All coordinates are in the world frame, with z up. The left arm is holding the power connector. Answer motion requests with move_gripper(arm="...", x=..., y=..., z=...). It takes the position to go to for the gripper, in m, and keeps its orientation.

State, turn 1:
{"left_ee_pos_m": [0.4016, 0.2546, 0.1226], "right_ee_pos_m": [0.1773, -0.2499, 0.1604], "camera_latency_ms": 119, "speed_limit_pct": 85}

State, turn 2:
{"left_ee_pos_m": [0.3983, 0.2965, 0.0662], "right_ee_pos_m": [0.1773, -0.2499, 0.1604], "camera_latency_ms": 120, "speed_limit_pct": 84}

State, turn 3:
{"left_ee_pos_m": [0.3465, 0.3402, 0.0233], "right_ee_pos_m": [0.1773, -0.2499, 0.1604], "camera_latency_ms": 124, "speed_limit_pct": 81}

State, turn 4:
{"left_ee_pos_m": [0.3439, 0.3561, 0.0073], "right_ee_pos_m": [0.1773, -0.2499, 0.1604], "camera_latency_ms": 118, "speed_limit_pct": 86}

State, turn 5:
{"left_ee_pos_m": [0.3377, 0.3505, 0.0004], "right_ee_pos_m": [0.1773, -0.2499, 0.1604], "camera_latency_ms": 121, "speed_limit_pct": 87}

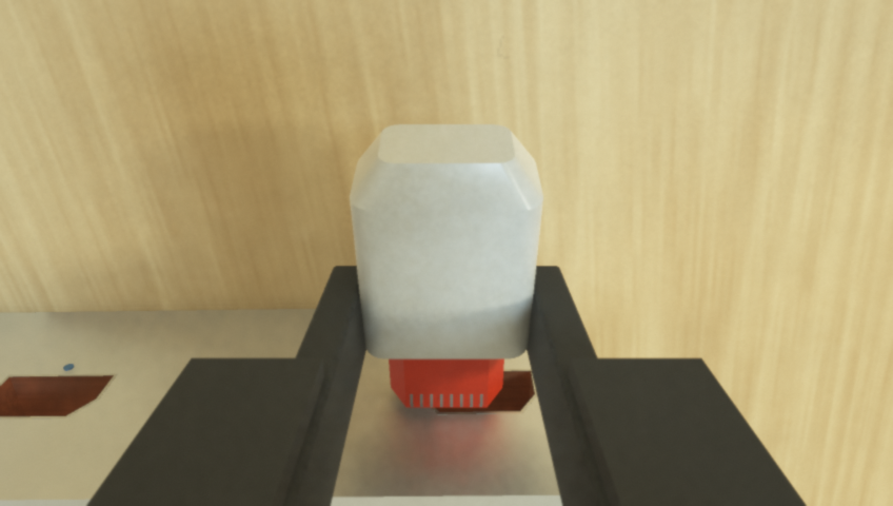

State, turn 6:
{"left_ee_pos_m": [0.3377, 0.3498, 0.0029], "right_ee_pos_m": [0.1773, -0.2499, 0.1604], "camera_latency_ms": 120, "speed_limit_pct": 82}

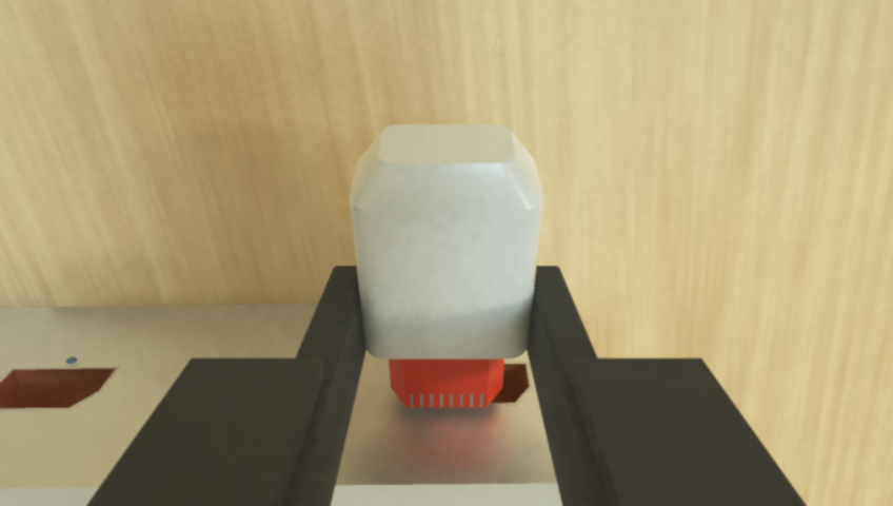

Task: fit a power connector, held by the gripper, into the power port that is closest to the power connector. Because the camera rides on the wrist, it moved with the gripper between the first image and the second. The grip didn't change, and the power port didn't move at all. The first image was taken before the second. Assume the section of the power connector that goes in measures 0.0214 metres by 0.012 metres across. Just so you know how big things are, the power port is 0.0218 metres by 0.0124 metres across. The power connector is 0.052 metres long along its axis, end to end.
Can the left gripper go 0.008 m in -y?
move_gripper(arm="left", x=0.3377, y=0.3418, z=0.0029)
